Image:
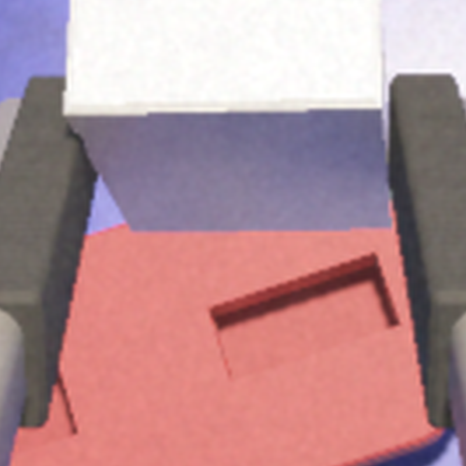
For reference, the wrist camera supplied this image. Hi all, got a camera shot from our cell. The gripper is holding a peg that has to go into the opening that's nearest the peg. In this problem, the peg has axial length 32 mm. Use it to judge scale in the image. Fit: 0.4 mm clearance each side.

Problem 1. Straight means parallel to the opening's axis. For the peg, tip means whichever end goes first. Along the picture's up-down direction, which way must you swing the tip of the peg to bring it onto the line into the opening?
Upward

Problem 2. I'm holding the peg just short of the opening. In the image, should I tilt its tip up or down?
Up

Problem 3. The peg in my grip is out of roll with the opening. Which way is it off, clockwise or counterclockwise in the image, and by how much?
Clockwise, by 18°.

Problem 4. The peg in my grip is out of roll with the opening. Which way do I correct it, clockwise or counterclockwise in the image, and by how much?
Counterclockwise, by 18°.

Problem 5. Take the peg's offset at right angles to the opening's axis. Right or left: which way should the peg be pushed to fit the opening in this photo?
It should be pushed to the right.

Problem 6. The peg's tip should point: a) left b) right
a

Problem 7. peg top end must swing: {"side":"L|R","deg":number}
{"side":"R","deg":2}
